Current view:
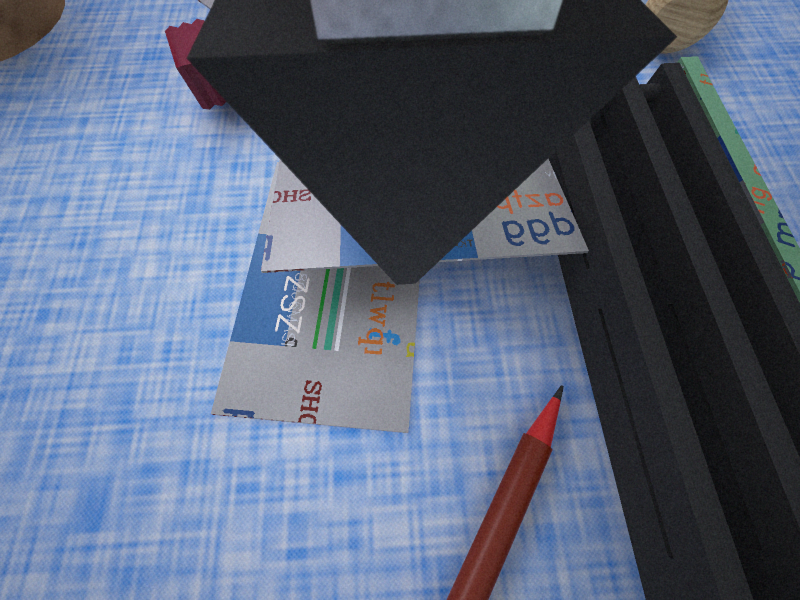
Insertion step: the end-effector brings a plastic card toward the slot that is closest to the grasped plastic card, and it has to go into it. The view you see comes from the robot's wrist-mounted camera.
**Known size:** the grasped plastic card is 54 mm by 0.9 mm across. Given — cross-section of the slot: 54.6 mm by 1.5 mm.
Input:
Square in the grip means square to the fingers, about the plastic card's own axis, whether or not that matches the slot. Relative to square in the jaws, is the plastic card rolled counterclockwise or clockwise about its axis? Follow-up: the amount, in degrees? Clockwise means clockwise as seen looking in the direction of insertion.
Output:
0°
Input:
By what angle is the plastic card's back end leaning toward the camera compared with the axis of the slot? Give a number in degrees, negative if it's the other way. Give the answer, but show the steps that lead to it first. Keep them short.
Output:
If it were straight, the plastic card would be seen about 63° from end-on
It's seen about 63° from end-on
Its back end leans 63 - 63 = 0°
Answer: 0
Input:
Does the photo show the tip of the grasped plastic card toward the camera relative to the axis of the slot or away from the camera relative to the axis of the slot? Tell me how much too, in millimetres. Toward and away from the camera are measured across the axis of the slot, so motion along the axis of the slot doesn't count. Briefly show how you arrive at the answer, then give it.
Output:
Tip at (557, 181), slot at (564, 186)
Gap along the axis ≈ 1.4 mm
Pushed straight in, it lands at (562, 180)
Its miss has a component of 3.2 px away from the camera
Scale that way ≈ 1.73 px/mm
Offset = 3.2 / 1.73 = 1.8 mm
Answer: away, 1.8 mm
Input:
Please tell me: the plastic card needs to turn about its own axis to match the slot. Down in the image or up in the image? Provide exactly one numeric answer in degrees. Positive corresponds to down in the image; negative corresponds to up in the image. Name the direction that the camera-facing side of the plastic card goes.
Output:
10
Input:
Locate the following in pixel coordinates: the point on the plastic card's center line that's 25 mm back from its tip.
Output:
(476, 185)
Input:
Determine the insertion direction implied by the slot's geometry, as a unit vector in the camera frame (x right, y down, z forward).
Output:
[1.00, -0.06, 0.03]
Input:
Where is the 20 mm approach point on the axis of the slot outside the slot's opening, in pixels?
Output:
(499, 190)
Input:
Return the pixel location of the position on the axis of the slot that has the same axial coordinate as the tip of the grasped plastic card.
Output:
(560, 186)
